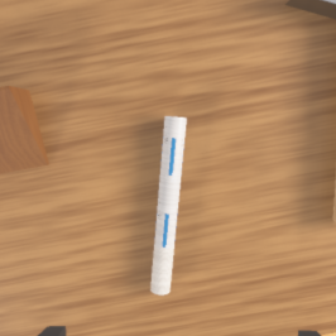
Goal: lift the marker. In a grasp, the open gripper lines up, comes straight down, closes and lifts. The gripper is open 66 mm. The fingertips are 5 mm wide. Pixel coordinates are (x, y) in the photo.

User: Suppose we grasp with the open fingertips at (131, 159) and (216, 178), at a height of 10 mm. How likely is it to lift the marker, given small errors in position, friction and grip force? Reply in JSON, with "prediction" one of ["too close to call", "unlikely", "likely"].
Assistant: {"prediction": "too close to call"}
